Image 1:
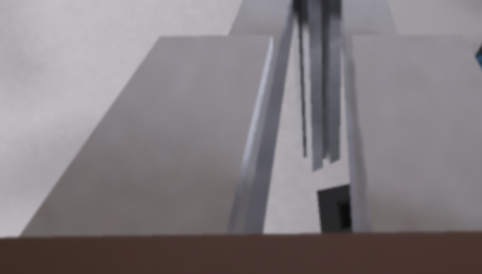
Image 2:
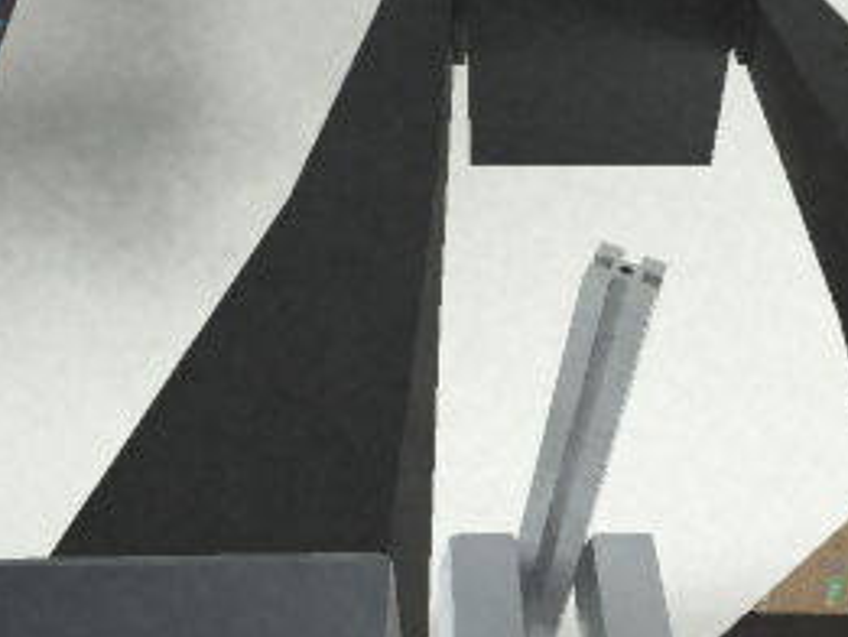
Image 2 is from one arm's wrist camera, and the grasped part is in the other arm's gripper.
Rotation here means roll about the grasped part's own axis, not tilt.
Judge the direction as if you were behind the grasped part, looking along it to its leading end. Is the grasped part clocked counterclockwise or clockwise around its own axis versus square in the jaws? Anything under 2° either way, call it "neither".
Counterclockwise
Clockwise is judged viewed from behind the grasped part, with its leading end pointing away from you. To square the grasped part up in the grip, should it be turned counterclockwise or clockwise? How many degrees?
Clockwise, 29°
